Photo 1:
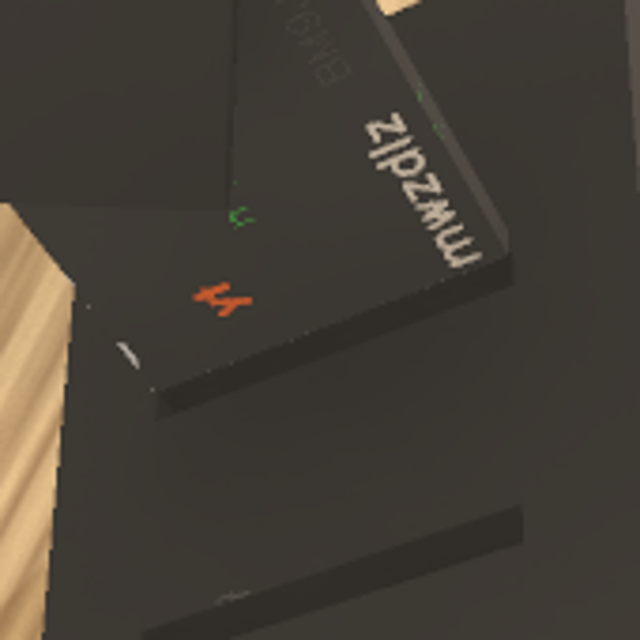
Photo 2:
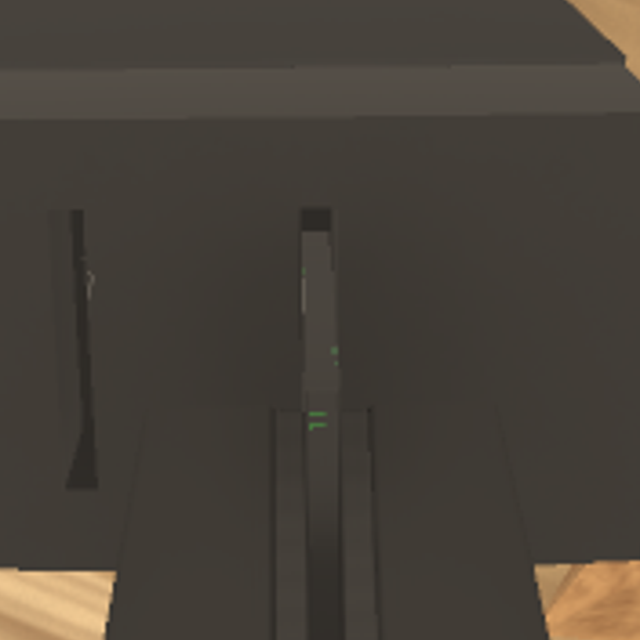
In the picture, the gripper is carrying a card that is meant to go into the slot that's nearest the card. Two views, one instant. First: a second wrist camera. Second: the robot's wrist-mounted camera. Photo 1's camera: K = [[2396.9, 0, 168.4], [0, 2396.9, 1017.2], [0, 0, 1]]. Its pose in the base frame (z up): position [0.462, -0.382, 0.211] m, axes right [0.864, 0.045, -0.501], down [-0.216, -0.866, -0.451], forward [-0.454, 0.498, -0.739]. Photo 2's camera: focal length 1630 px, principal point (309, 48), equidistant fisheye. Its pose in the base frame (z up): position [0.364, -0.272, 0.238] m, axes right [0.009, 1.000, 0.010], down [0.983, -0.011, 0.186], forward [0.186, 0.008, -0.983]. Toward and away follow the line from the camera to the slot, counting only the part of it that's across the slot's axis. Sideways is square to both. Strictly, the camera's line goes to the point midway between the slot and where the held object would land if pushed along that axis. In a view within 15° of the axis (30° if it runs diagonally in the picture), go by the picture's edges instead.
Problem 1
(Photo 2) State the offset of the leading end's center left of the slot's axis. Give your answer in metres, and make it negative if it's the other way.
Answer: 0.0002
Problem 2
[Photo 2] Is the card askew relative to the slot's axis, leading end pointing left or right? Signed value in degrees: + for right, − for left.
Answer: 0
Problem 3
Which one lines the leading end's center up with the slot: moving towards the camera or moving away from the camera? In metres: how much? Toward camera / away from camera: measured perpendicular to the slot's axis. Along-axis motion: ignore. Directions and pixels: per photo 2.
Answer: 0.0009 m towards
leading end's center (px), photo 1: (327, 315)
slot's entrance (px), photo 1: (327, 339)
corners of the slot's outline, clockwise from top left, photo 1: (157, 389), (512, 251), (513, 285), (155, 421)
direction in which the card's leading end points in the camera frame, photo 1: [0.50, 0.45, 0.74]
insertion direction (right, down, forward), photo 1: [0.50, 0.45, 0.74]
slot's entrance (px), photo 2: (318, 353)
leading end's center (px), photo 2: (316, 372)
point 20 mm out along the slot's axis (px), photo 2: (323, 457)
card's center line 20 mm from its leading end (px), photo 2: (320, 481)
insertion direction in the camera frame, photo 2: [-0.01, -0.19, 0.98]
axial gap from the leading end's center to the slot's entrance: 0.0019 m
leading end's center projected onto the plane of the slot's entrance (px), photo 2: (316, 363)
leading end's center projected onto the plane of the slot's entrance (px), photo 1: (341, 336)
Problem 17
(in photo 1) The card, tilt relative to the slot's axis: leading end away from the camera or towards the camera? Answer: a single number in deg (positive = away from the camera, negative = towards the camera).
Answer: 0
